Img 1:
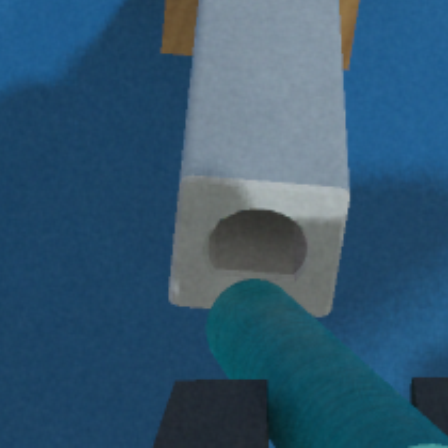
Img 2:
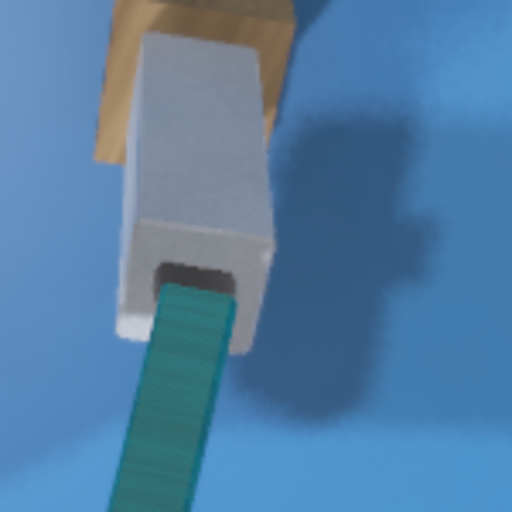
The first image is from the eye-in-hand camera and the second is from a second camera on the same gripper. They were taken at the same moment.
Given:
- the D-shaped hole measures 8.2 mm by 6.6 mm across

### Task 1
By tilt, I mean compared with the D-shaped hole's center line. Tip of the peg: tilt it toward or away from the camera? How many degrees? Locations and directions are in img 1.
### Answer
Toward, 33.3°

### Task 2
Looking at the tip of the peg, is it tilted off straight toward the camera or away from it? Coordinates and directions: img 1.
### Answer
Away

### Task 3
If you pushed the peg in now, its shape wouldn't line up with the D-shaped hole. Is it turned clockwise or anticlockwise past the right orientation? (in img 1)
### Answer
It's turned anticlockwise past it.

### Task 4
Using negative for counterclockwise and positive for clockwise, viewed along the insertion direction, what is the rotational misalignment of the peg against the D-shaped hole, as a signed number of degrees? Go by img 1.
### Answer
-6.5°

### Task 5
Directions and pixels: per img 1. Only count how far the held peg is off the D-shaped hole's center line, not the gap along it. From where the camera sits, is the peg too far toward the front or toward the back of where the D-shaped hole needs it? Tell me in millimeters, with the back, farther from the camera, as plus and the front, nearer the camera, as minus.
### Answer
+2.7 mm

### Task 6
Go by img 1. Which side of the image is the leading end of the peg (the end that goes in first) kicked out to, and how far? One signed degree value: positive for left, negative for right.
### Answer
9.8°
